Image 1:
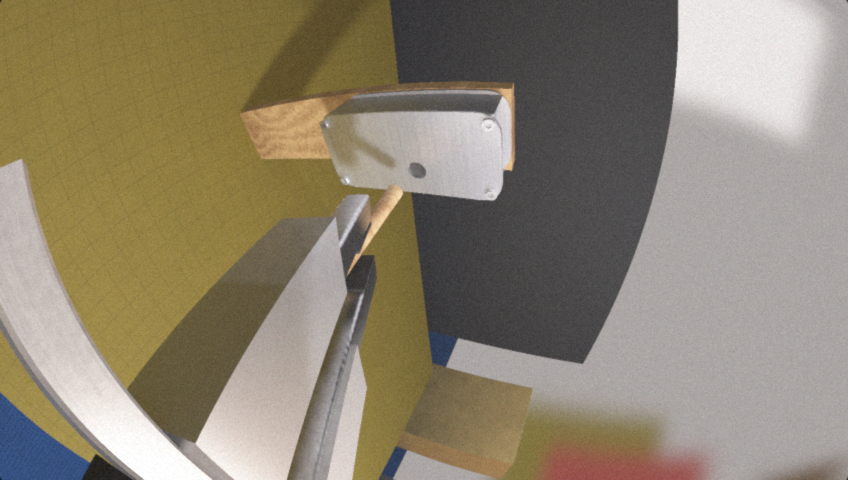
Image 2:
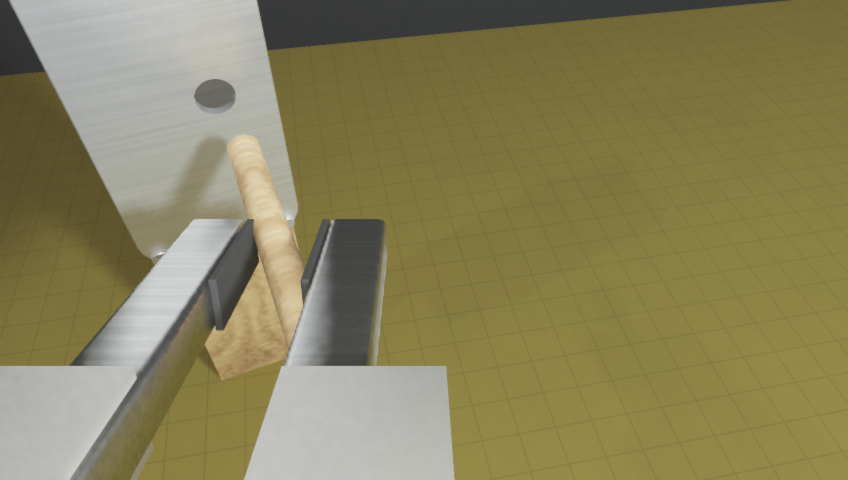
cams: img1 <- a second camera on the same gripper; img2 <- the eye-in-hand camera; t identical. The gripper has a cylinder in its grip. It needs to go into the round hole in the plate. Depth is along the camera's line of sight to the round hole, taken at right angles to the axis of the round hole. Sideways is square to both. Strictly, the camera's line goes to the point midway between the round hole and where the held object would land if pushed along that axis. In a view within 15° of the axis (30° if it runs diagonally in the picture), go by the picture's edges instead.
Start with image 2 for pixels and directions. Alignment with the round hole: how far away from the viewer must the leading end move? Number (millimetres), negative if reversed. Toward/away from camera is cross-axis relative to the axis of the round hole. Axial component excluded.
-6.6
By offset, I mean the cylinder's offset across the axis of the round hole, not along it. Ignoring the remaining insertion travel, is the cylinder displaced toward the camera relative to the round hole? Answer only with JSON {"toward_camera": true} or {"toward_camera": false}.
{"toward_camera": false}
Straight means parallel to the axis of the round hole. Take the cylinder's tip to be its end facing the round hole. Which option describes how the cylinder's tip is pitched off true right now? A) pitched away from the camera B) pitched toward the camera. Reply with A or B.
B
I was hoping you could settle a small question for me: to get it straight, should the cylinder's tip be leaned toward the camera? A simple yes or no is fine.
No
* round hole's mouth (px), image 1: (416, 170)
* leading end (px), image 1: (396, 190)
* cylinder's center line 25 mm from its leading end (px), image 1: (372, 221)
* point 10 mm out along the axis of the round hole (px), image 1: (409, 181)
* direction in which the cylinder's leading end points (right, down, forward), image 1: [0.39, -0.70, 0.60]
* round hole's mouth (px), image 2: (215, 96)
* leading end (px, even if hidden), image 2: (242, 145)
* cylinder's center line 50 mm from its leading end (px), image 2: (291, 291)
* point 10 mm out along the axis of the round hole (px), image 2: (222, 118)
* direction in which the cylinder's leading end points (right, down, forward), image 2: [-0.38, -0.71, 0.59]
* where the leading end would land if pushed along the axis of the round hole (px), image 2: (231, 114)
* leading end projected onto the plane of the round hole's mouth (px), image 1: (407, 174)
